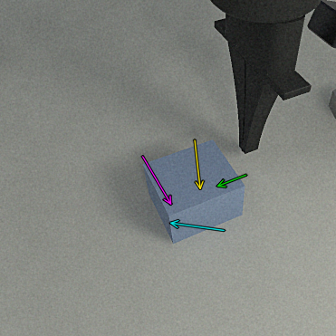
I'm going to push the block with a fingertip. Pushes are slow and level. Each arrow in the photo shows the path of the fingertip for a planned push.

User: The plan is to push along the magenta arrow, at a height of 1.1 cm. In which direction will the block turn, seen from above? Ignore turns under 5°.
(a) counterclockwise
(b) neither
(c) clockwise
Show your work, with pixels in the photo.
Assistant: The push goes from (142, 156) to (170, 203).
In the photo, it goes mostly down.
The center of mass is at (193, 190). Projected to the push's height, it's at (194, 196).
The push's line passes left of the center of mass.
Pushing down, left of the center of mass, turns it counterclockwise.
Answer: a
